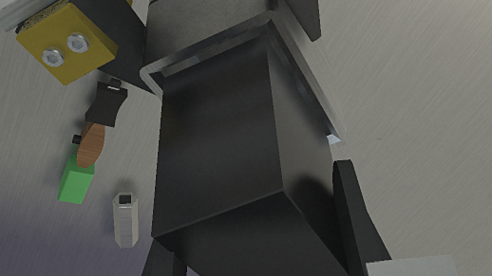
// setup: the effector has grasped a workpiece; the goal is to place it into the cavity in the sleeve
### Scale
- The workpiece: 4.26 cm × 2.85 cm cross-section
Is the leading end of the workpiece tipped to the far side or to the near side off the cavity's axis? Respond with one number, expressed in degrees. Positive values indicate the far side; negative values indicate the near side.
0.0

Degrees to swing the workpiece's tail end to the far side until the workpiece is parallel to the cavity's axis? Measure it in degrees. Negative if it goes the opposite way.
0.0

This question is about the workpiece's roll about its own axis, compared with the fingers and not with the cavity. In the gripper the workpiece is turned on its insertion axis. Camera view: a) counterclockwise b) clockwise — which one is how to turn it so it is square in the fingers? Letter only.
b

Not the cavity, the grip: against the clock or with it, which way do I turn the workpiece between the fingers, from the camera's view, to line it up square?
with

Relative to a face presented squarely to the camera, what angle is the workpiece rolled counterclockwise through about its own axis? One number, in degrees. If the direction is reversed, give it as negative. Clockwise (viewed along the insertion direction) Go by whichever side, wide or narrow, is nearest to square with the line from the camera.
23.8

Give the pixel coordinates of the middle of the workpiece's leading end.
[252, 109]

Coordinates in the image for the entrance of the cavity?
[253, 109]

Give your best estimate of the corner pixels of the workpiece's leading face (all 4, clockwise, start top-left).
[164, 77], [264, 32], [327, 137], [242, 170]

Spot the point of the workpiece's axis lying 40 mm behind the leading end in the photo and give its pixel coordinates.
[262, 230]

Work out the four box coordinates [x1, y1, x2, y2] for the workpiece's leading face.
[164, 32, 327, 170]

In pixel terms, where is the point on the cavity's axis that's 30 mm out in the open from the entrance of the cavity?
[260, 195]

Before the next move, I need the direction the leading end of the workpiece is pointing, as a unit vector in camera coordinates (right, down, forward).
[-0.10, -0.72, 0.68]

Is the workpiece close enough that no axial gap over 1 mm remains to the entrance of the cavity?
yes

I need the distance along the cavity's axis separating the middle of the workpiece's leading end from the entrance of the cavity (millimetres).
0.1 mm

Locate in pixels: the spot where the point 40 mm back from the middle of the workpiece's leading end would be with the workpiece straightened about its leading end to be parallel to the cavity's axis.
[262, 230]

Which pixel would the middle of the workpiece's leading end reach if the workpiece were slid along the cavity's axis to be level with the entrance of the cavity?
[252, 109]
